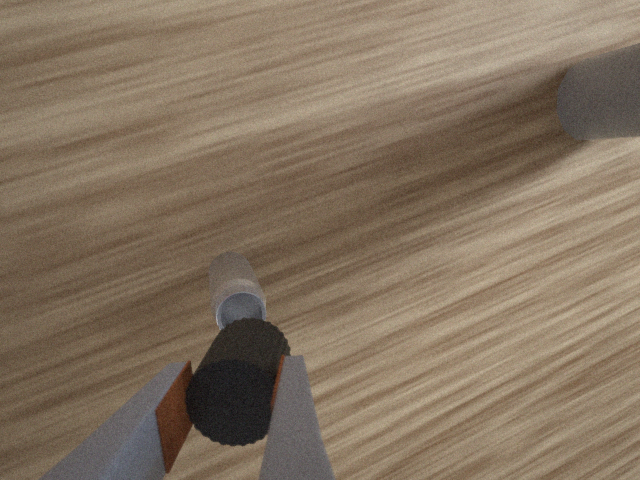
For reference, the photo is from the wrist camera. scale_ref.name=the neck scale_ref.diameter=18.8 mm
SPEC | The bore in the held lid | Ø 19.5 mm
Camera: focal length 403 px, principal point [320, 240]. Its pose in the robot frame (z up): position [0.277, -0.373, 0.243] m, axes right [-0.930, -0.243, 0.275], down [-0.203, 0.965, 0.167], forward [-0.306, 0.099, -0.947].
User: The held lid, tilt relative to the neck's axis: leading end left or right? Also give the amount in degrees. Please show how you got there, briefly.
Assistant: Leading end at [251, 354]
20 mm back along its center line: [237, 392]
If it were straight, that would be at [260, 388]
The difference has a component of 23.9 px left
At about 4.12 px/mm, that's 23.9 / 4.12 = 5.8 mm
Its rear end leans asin(5.8 / 20) = 17° that way, so its leading end points right
=> Right, 17°
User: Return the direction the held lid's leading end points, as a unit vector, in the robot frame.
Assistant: [-0.27, -0.11, -0.96]
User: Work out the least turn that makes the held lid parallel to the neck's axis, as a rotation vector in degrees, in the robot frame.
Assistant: [6, -16, 0]
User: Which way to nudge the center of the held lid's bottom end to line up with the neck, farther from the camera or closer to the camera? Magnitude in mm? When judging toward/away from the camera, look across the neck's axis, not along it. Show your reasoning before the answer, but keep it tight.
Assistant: Leading end at [251, 354], neck at [241, 316]
Gap along the axis ≈ 32.1 mm
Pushed straight on, it lands at [241, 316]
Its miss has a component of 0.9 px farther from the camera
Scale that way ≈ 2.52 px/mm
Offset = 0.9 / 2.52 = 0.4 mm
=> Closer, 0.4 mm
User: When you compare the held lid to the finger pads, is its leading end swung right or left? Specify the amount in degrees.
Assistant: 0°
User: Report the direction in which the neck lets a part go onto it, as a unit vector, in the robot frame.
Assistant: [0.00, 0.00, -1.00]
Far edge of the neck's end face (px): [247, 338]
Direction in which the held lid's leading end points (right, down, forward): [0.02, -0.21, 0.98]
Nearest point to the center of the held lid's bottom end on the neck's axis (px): [251, 353]
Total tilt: 17°
